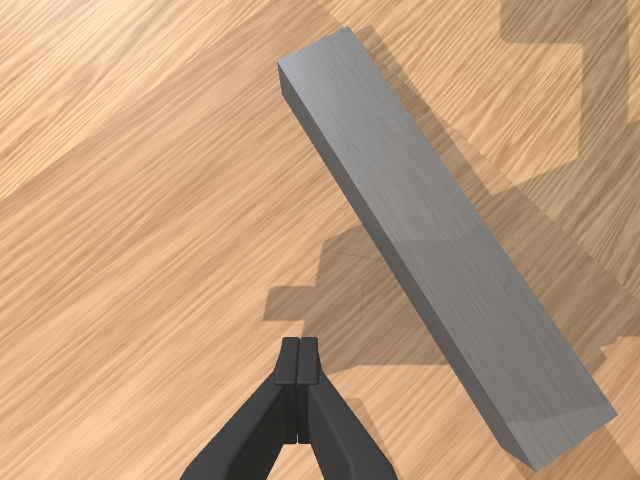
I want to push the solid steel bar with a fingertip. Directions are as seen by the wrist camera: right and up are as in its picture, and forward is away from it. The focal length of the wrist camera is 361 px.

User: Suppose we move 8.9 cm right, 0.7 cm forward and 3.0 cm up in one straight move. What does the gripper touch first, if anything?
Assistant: The solid steel bar

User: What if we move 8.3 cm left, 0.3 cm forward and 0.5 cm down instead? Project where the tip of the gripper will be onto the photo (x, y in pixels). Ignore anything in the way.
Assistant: (91, 372)

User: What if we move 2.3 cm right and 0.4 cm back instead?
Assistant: (360, 367)

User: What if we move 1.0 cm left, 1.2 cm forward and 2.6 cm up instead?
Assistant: (278, 291)
